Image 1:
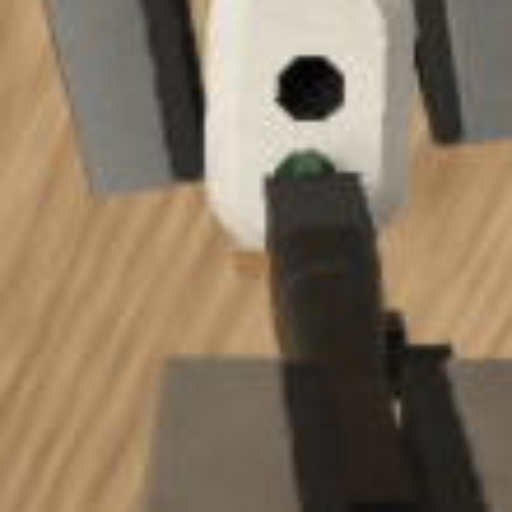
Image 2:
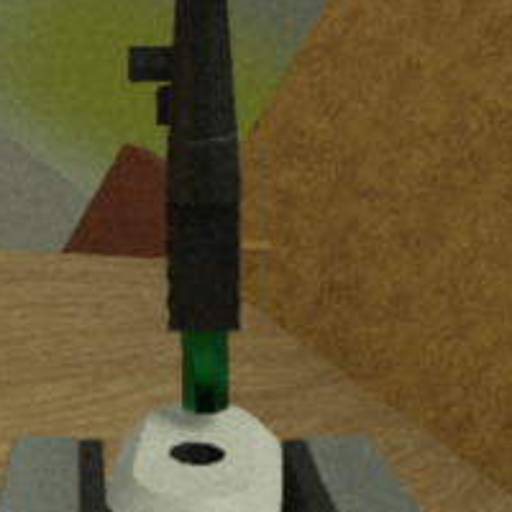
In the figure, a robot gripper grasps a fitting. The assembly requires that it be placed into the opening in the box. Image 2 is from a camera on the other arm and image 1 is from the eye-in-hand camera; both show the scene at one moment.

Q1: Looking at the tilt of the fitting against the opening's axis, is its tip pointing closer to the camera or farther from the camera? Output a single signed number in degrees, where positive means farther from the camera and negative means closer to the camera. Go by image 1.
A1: 2

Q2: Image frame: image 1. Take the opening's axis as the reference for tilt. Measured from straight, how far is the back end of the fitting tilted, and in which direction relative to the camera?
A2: 2°, toward the camera

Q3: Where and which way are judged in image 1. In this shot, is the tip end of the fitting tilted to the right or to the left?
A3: It's tilted to the left.

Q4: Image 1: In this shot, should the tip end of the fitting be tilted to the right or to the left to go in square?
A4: It should be tilted to the right.

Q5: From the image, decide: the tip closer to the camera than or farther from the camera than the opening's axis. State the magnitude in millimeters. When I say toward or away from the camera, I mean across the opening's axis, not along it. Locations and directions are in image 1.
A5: Farther, 5 mm
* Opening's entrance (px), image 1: (310, 89)
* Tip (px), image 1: (304, 177)
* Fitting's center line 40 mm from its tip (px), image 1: (357, 457)
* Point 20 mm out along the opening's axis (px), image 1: (322, 206)
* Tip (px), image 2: (205, 405)
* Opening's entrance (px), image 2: (197, 453)
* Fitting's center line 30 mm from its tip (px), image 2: (201, 67)
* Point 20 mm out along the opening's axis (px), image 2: (202, 222)
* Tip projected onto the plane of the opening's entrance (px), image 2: (205, 427)
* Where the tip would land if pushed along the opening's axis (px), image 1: (303, 166)
